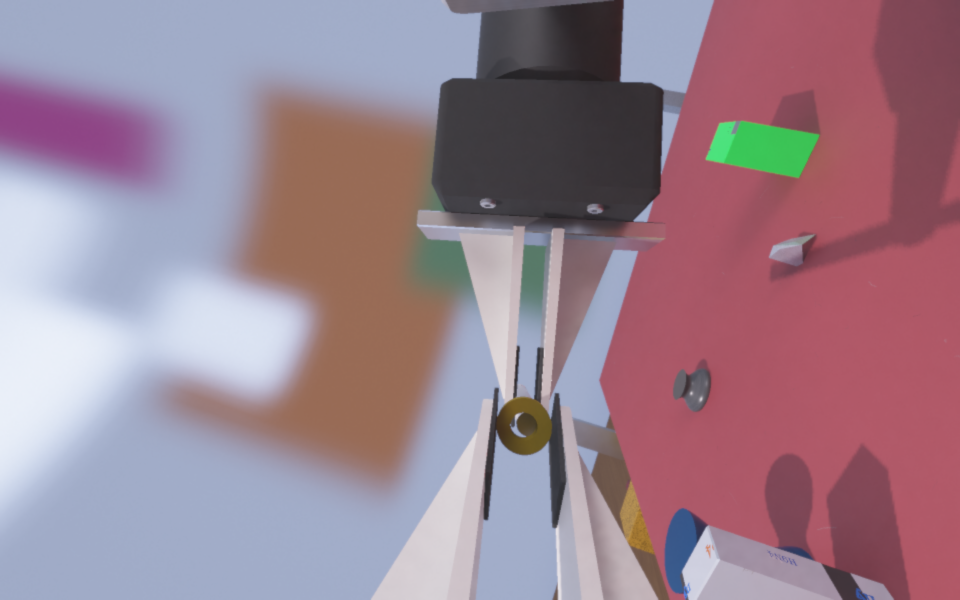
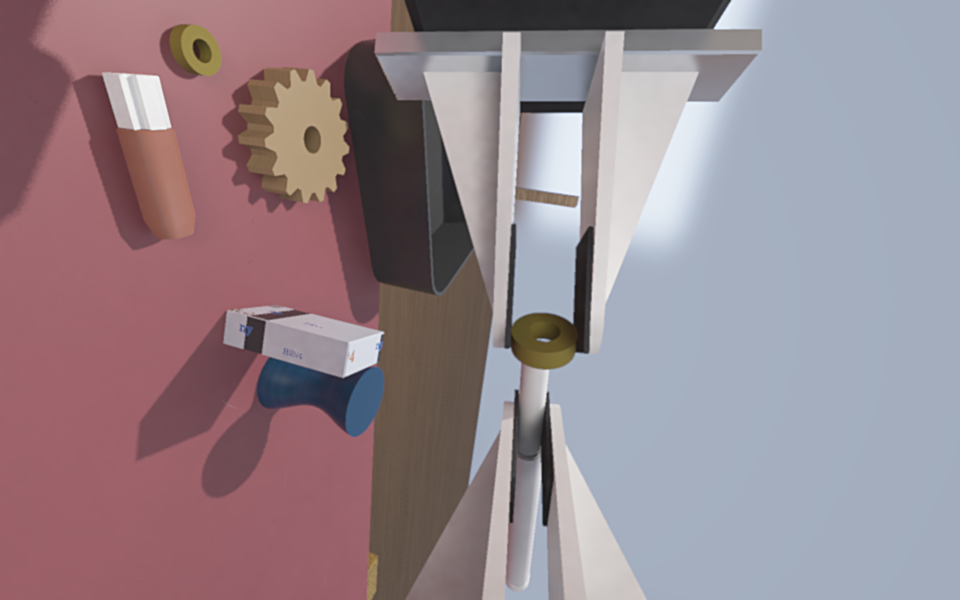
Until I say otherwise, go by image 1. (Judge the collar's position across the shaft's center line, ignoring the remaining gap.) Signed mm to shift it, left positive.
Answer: -1.4 mm
